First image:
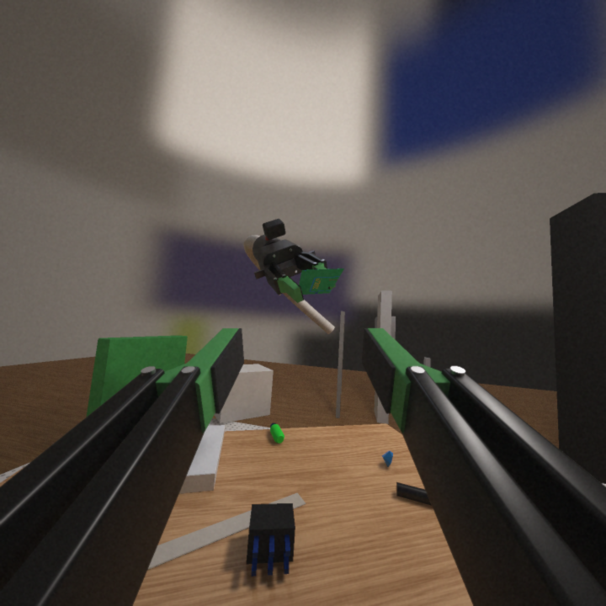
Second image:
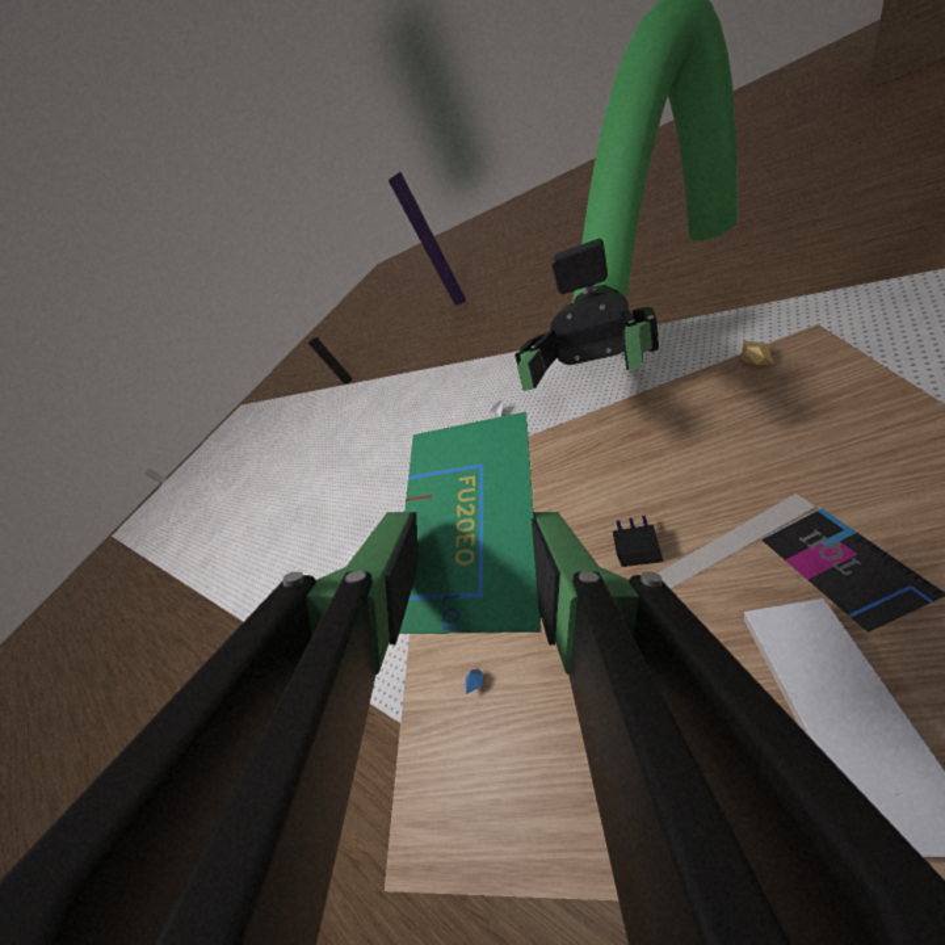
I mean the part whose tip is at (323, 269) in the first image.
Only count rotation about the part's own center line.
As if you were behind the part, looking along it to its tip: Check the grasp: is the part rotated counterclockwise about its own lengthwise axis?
yes
